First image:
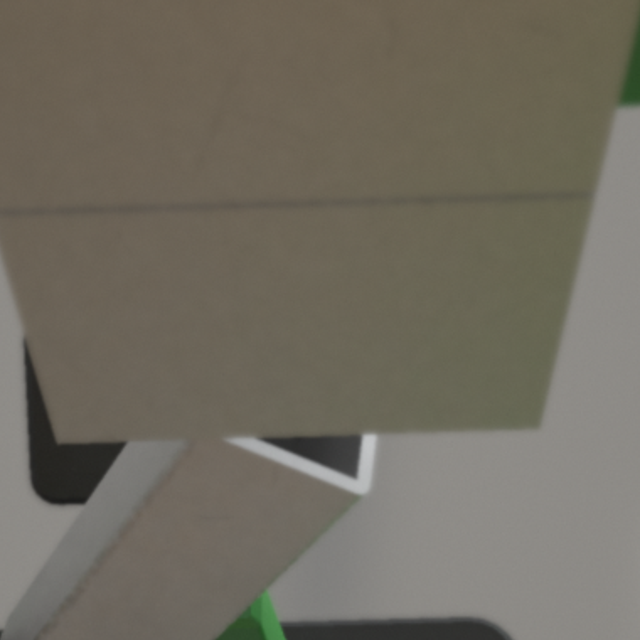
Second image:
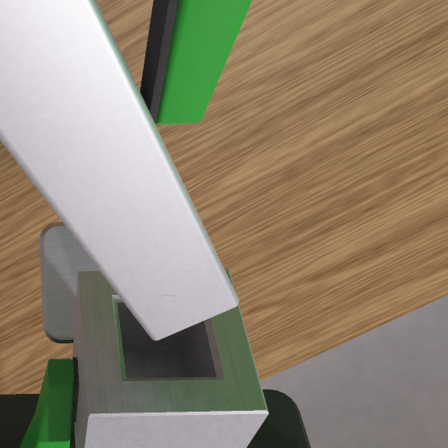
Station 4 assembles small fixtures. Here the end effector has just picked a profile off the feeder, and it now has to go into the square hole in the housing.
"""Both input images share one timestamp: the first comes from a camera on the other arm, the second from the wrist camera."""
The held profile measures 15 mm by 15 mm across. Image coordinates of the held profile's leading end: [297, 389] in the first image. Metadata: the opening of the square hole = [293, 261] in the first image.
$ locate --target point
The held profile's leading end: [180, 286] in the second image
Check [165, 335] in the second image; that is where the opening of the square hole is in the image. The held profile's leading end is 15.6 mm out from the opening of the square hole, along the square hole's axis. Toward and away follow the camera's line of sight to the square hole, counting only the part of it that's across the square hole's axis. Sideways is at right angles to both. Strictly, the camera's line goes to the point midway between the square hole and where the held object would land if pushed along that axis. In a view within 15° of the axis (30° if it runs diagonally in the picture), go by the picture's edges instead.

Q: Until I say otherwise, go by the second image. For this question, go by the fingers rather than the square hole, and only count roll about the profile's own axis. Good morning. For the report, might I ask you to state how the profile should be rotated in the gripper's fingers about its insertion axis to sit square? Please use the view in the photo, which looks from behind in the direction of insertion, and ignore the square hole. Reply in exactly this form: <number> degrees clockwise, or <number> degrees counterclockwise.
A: 11 degrees clockwise
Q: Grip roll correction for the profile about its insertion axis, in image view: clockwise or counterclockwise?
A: clockwise
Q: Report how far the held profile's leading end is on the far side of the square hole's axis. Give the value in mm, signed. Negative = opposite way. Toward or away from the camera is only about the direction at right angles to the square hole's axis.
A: 0
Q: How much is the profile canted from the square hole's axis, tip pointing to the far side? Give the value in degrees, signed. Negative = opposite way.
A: 12
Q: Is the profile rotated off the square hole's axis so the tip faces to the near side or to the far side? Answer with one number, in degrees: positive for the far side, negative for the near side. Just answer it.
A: 12
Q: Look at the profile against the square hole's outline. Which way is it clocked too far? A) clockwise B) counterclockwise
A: B
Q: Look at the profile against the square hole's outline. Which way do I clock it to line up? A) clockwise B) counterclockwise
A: A
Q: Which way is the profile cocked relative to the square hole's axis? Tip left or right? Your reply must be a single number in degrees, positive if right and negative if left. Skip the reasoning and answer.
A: 24
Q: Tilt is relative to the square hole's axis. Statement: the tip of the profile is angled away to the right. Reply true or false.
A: true
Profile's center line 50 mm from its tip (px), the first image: [101, 623]
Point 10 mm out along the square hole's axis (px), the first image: [295, 348]
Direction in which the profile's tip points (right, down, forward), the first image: [0.43, -0.57, -0.70]
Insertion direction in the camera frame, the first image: [-0.02, -0.65, -0.76]
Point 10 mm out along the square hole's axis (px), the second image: [174, 304]
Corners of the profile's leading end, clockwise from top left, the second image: [126, 271], [205, 234], [241, 304], [152, 342]
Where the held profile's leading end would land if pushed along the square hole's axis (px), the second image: [165, 335]
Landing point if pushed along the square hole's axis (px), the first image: [293, 260]
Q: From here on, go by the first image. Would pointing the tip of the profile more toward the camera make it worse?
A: Yes
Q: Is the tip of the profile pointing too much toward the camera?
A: Yes
